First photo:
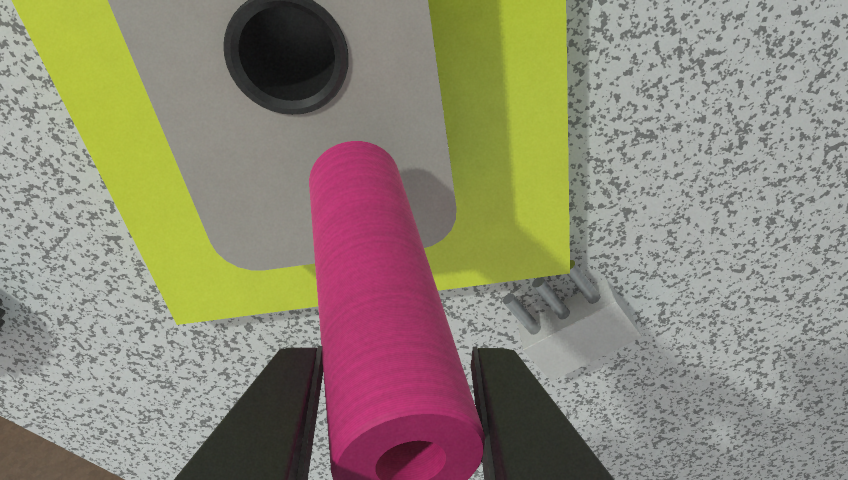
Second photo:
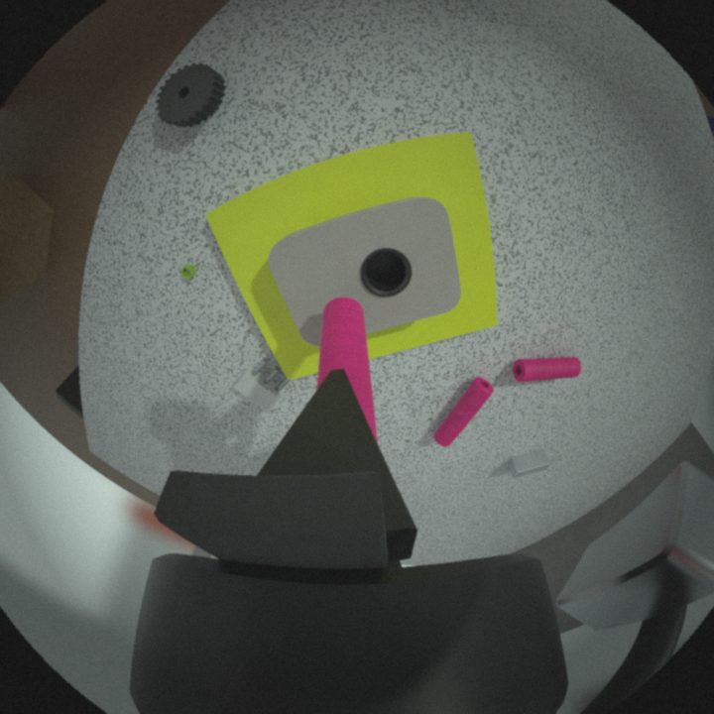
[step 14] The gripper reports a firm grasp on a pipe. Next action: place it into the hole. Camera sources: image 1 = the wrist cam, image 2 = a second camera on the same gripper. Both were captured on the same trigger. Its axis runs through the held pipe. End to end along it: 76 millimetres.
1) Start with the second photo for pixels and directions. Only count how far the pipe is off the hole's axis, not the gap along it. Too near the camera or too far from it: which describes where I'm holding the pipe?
Too far from it.

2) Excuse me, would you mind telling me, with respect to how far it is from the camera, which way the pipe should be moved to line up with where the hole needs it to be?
Nearer the camera

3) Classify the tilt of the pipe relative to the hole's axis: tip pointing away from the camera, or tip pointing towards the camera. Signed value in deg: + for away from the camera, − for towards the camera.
-9

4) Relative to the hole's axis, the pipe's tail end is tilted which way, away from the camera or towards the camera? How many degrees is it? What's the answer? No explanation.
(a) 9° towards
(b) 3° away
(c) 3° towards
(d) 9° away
d
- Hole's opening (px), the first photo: [286, 57]
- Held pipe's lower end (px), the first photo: [354, 182]
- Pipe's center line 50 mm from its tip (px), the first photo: [384, 330]
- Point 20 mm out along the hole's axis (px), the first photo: [270, 91]
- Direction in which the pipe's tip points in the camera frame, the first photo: [-0.19, -0.56, 0.80]
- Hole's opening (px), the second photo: [386, 273]
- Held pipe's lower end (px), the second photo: [343, 314]
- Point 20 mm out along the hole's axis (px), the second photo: [392, 286]
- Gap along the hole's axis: 11.8 mm
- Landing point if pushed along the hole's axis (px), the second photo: [343, 305]
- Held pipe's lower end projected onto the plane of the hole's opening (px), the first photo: [358, 158]

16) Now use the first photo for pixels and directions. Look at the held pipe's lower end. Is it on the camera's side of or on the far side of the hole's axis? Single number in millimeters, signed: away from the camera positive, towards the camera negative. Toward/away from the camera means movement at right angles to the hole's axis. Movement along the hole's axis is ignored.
19.1

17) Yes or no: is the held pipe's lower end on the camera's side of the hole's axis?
No
